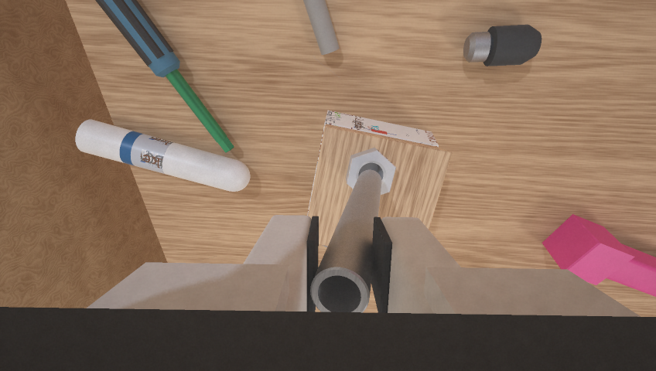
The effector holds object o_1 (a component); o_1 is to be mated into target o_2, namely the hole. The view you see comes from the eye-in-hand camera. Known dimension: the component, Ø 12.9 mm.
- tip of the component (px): (369, 181)
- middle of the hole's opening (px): (371, 175)
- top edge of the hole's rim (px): (371, 163)
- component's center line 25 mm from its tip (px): (366, 194)
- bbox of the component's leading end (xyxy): [357, 169, 381, 193]
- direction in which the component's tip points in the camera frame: [0.17, -0.27, 0.95]

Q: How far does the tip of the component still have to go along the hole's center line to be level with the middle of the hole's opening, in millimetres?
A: Can't tell exactly when looking along the axis: probably 3 to 22 mm. A side view would help.
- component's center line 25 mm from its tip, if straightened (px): (375, 193)
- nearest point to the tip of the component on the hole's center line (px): (374, 181)
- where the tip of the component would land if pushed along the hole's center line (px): (366, 175)

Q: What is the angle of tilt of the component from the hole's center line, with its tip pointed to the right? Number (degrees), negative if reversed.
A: 9.8

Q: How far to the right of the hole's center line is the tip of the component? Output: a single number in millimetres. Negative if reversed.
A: -2.7

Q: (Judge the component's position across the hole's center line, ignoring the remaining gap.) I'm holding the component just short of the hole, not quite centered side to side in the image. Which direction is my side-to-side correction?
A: Rightward.
